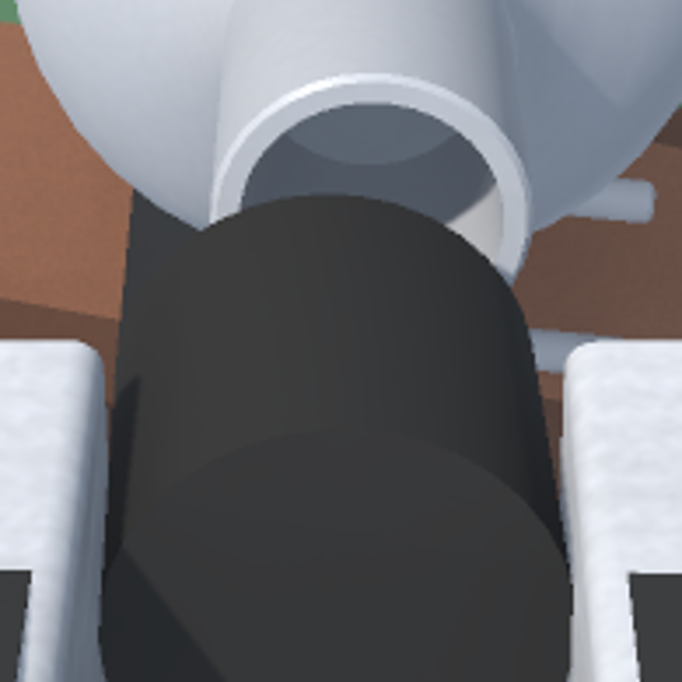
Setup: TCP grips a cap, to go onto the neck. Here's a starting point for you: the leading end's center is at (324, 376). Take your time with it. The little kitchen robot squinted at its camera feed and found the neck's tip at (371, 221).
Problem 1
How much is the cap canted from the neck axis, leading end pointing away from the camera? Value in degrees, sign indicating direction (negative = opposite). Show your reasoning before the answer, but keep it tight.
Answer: If it were straight, the cap would be seen about 32° from end-on
It's seen about 31° from end-on
Its back end leans 32 - 31 = 1° towards the camera, so its leading end points away from the camera
Final answer: 1
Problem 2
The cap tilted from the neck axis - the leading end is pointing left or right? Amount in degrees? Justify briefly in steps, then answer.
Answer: Leading end at (324, 376)
10 mm back along its center line: (330, 497)
If it were straight, that would be at (323, 499)
The difference has a component of 7.9 px right
At about 23.15 px/mm, that's 7.9 / 23.15 = 0.3 mm
Its back end leans asin(0.3 / 10) = 2° that way, so its leading end points left
Final answer: 2 deg left
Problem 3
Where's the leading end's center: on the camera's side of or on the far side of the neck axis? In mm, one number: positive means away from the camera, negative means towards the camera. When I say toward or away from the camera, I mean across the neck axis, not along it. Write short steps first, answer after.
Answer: Leading end at (324, 376), neck at (371, 221)
Gap along the axis ≈ 2.9 mm
Pushed straight on, it lands at (325, 344)
Its miss has a component of 123.3 px away from the camera
Scale that way ≈ 18.75 px/mm
Offset = 123.3 / 18.75 = 6.6 mm
Final answer: 6.6
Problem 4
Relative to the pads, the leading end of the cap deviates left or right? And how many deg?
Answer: 2 deg left
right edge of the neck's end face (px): (533, 222)
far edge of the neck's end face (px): (370, 360)
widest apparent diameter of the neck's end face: 323 px
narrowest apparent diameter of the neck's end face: 282 px
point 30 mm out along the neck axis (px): (375, 609)
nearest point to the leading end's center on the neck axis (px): (371, 251)
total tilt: 2 deg
